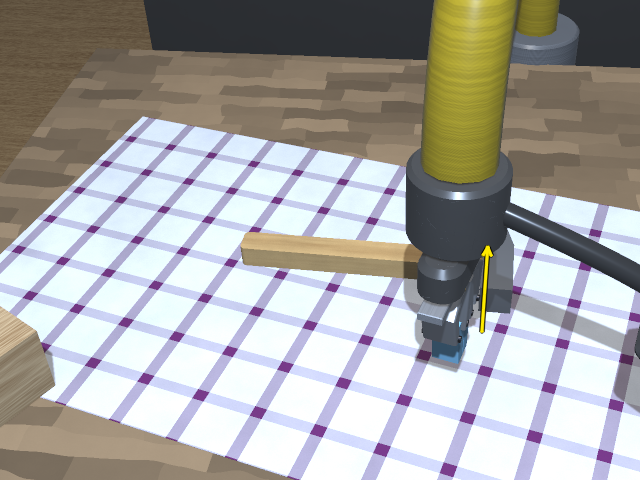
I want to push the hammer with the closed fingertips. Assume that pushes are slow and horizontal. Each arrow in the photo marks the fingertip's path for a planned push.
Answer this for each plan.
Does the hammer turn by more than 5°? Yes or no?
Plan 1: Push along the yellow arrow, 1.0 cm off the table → Yes
